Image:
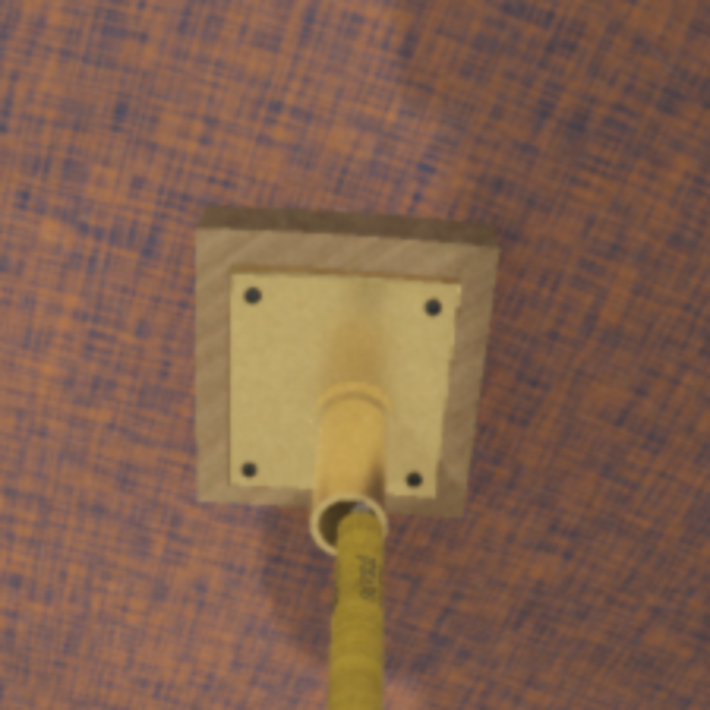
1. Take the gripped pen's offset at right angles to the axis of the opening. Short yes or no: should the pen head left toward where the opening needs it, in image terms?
Yes
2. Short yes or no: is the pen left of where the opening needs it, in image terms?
No
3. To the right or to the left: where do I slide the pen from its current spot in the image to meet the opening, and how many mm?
To the left, 2.4 mm
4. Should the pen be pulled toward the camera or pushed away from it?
pushed
